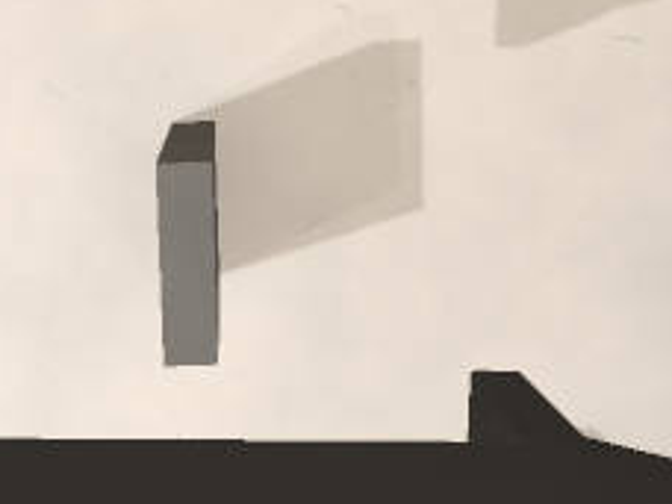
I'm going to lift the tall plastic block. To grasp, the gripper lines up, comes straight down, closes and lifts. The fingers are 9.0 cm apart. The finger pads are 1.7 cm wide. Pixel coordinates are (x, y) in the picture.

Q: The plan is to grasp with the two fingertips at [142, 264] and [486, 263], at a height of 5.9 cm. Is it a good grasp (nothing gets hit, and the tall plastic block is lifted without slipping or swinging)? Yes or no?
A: No
